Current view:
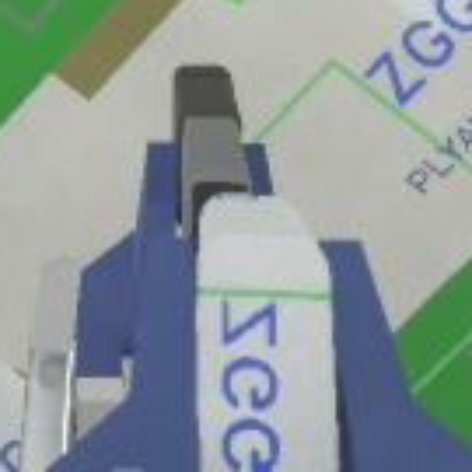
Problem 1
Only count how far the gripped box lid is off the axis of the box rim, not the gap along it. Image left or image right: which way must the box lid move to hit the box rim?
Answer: Image left
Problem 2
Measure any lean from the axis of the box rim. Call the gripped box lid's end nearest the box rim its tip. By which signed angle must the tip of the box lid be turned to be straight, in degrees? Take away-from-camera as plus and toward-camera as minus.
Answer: -15°
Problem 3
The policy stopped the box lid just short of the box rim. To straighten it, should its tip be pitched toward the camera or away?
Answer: Its tip should be pitched toward the camera.
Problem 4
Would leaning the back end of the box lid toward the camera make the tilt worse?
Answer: Yes
